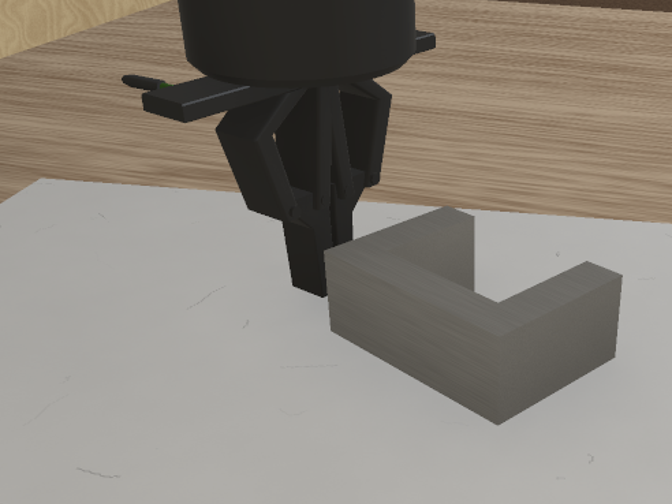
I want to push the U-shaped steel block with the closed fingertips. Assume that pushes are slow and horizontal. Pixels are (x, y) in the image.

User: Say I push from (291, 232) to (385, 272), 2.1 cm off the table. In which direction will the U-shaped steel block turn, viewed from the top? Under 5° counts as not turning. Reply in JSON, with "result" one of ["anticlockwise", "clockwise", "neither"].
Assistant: {"result": "neither"}
